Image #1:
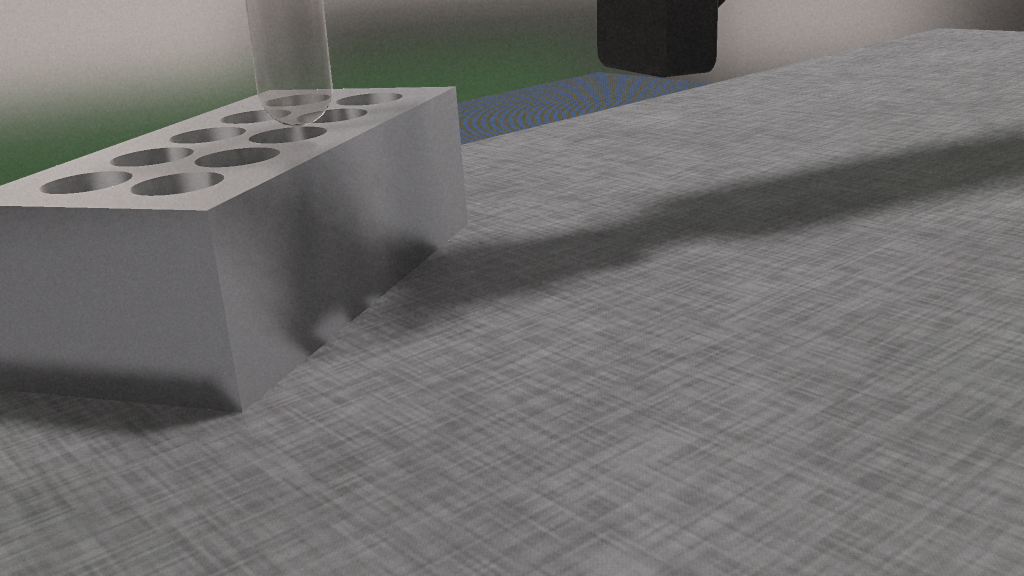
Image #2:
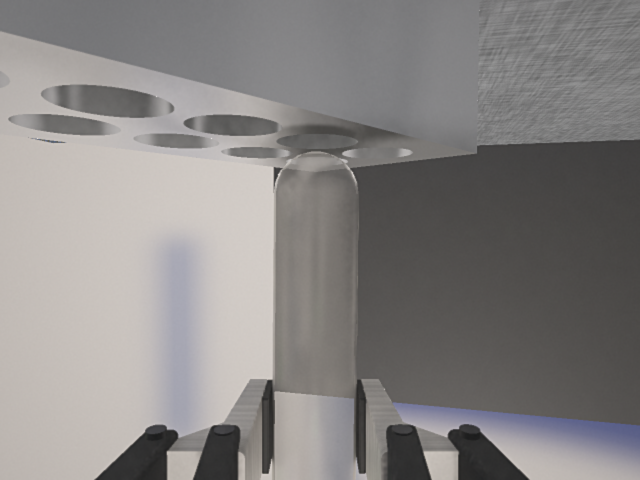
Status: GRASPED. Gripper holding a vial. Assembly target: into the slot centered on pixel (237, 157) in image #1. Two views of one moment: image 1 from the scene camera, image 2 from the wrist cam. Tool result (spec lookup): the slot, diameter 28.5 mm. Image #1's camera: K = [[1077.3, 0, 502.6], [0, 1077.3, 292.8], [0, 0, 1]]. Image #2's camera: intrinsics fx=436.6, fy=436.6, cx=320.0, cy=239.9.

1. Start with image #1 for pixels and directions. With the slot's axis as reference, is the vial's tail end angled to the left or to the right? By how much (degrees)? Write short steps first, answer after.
Tip at (299, 125)
30 mm back along its center line: (288, 35)
If it were straight, that would be at (286, 36)
The difference has a component of 1.7 px to the right
At about 3.04 px/mm, that's 1.7 / 3.04 = 0.6 mm
Its tail end leans asin(0.6 / 30) = 1° that way, so its tip points to the left
So: 1 degree right
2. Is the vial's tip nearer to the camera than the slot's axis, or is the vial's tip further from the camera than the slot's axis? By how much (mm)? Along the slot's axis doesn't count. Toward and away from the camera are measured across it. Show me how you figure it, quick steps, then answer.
Image #1: tip at (299, 125), slot at (237, 157)
Image #2: tip at (316, 153), slot at (316, 142)
Let g be the gap along the axis, d the offset away from image #1's camera, and s the offset to the right in image #1
s ≈ 22.1 mm
In image #1 it looks 8.1 mm out along the axis: 0.98 g + 0.2 d - 0.01 s = 8.1
In image #2 it looks -0.1 mm across the axis (right is positive): -0.98 d + 0.22 s = -0.1
Solving: g = 7.5 mm, d = 5.1 mm
So: 5.1 mm further
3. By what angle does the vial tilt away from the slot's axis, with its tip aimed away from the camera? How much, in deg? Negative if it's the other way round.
-1
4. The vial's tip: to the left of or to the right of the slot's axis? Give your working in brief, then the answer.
Tip at (299, 125), slot at (237, 157)
Gap along the axis ≈ 7.4 mm
Pushed straight in, it lands at (302, 146)
Its miss has a component of 65.9 px to the right
Scale that way ≈ 2.98 px/mm
Offset = 65.9 / 2.98 = 22.1 mm
So: Right
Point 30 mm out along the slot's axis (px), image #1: (222, 67)
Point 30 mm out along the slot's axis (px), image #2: (316, 228)
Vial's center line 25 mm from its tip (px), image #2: (315, 236)
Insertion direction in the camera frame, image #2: [0.00, -1.00, -0.04]
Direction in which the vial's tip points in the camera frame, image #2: [0.01, -1.00, -0.02]
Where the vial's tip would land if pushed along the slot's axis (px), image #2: (316, 128)
